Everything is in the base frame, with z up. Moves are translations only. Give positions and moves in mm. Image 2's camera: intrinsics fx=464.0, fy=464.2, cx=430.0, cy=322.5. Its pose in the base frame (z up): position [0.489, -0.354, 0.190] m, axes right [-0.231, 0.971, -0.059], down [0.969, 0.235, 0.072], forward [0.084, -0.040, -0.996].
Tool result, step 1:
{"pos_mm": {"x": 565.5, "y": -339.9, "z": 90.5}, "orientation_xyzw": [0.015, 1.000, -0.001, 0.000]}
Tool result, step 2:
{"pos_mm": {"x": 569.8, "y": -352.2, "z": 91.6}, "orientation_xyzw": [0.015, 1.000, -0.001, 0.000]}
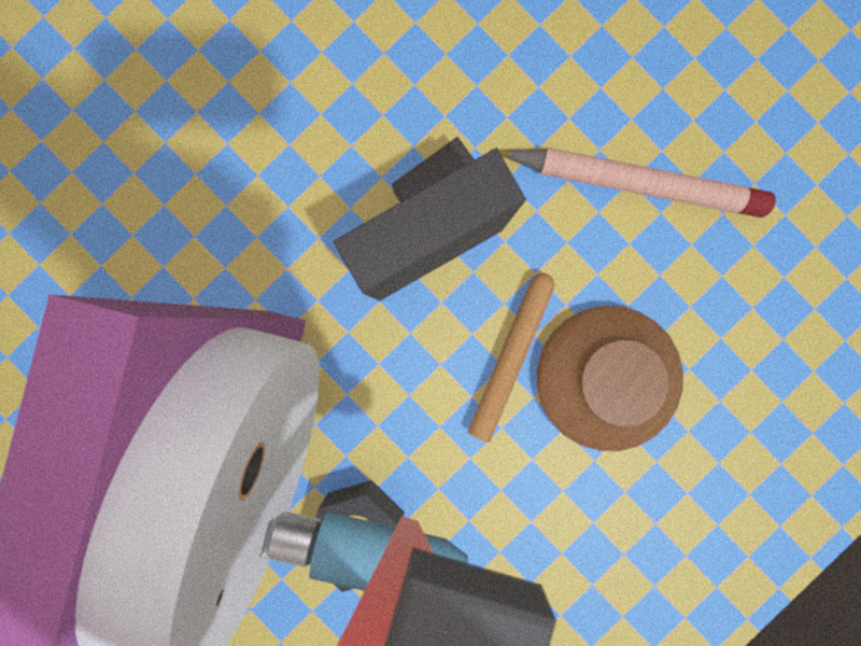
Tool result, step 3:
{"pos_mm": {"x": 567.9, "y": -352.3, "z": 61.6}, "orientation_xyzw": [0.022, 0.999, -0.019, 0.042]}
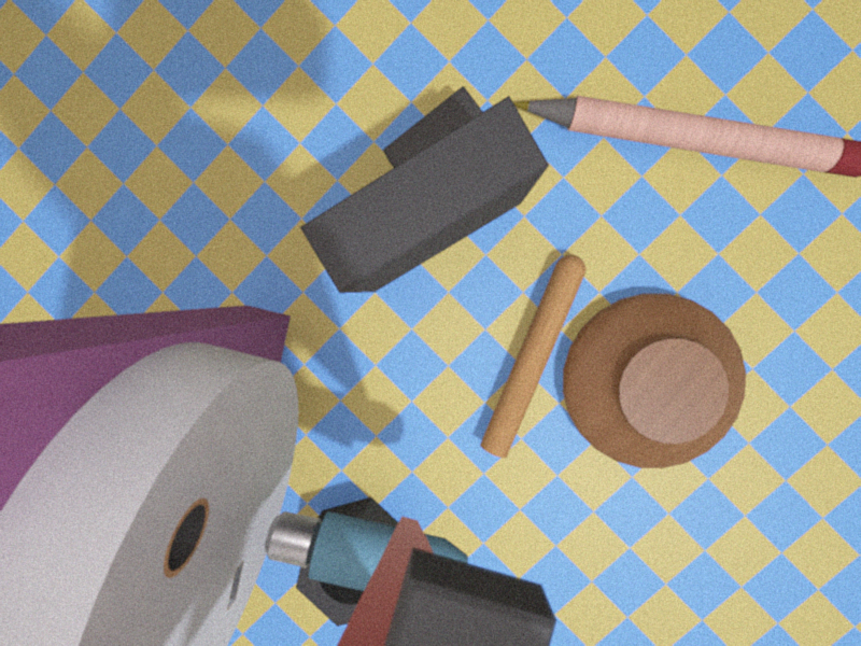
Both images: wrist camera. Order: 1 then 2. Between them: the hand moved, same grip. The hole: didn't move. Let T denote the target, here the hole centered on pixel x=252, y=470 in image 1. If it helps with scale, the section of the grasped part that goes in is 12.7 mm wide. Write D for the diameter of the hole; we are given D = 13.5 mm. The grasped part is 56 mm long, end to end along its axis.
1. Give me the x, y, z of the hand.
{"x": 567.9, "y": -352.3, "z": 61.6}
